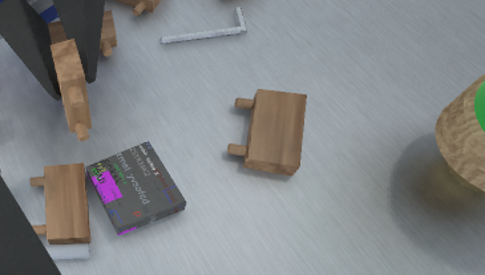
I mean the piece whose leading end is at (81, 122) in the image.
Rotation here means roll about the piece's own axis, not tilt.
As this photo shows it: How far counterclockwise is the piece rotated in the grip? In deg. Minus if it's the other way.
-22
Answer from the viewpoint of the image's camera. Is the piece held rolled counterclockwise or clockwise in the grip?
clockwise
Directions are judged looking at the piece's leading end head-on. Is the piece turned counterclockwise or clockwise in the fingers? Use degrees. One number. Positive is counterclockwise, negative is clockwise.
-22
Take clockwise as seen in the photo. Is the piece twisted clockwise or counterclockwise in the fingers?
clockwise
